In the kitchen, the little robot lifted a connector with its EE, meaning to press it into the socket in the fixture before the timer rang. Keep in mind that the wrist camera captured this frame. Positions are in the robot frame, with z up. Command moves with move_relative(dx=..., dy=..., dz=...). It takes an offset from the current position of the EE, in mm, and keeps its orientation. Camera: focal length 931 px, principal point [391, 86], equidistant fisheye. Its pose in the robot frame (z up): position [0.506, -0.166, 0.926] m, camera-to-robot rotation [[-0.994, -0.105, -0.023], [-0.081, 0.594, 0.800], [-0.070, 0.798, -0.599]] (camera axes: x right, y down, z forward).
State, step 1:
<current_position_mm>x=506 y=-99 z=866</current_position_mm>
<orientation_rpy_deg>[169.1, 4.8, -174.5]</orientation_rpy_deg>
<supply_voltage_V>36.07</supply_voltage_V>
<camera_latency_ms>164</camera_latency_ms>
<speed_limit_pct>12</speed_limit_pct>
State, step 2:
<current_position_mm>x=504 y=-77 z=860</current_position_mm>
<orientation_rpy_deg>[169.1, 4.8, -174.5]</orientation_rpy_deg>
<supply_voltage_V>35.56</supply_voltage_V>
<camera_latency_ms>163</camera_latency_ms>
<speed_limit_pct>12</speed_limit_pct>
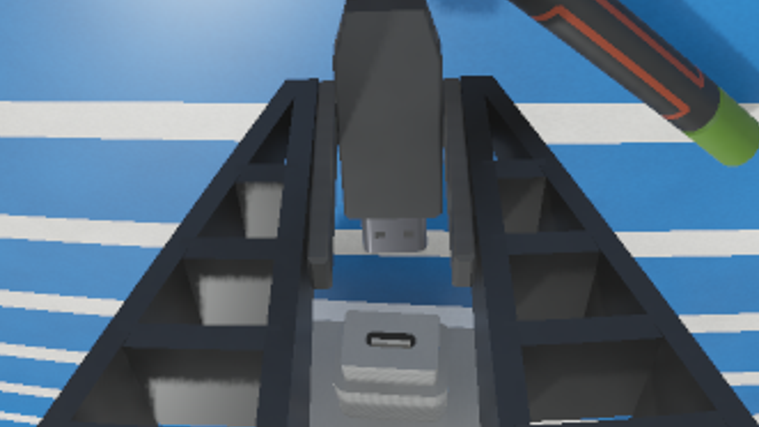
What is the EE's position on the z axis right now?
860 mm

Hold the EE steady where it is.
move_relative(dx=0, dy=0, dz=0)

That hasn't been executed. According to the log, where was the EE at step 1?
x=506 y=-99 z=866

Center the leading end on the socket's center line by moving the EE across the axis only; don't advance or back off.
move_relative(dx=2, dy=0, dz=-2)
